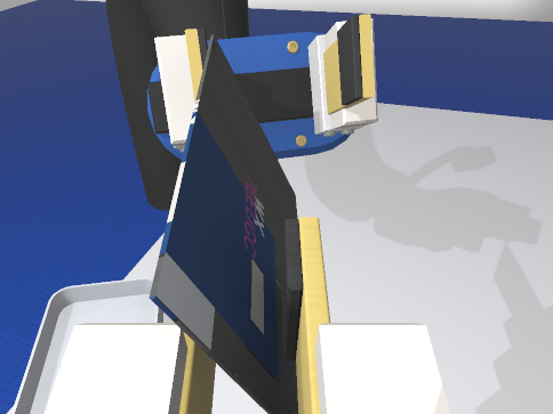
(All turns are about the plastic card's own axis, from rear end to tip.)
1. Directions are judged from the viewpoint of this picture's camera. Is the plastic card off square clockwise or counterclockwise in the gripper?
counterclockwise
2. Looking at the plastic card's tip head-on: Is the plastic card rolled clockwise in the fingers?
yes
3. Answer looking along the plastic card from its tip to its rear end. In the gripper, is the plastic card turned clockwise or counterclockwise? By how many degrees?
clockwise, 24.7 degrees
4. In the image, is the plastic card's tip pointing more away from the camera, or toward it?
away
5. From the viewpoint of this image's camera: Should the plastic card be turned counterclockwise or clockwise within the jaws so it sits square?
clockwise
